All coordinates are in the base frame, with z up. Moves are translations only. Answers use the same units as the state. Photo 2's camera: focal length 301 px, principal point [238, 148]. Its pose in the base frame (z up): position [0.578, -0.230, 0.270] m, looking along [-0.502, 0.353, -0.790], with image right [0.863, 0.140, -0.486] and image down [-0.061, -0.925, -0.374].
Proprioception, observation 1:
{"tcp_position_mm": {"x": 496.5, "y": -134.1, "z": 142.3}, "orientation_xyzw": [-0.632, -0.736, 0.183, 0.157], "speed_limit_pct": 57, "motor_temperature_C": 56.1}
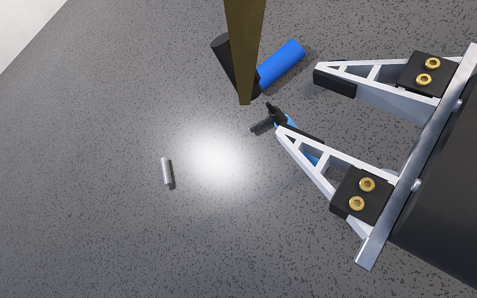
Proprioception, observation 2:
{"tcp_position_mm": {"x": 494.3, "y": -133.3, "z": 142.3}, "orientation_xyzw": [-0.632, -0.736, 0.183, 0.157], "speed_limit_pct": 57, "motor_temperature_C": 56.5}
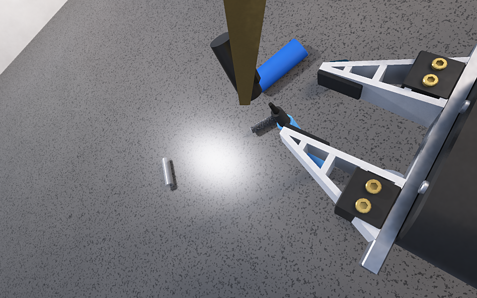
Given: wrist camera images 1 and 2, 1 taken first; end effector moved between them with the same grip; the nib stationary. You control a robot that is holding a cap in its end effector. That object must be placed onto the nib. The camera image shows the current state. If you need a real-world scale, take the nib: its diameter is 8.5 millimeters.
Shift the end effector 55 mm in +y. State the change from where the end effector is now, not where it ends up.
{"x": 0.0, "y": 55.0, "z": 0.0}
